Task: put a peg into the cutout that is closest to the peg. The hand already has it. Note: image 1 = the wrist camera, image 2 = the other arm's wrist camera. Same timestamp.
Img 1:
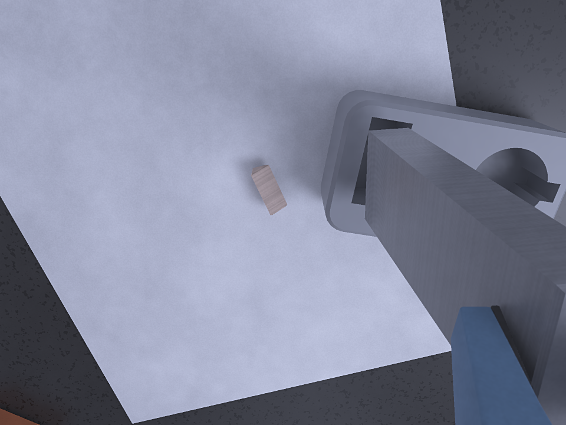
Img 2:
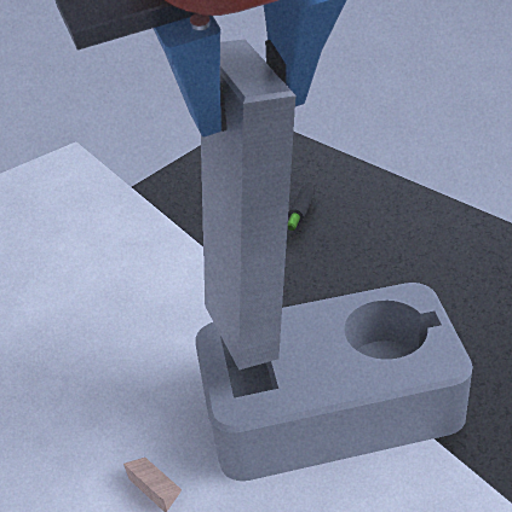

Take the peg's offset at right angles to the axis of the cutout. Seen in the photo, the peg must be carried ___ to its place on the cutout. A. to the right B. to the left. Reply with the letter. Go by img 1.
A

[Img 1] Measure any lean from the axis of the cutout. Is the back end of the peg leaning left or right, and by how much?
Right, 7.2°

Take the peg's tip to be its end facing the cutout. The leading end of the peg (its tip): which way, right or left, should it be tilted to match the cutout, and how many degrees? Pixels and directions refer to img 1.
Right, 7.2°

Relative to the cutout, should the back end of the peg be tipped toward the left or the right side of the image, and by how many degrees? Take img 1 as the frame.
Toward the left side, 7.2 degrees

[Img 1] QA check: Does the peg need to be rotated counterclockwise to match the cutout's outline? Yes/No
No

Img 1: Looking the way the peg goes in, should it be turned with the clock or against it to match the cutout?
With it
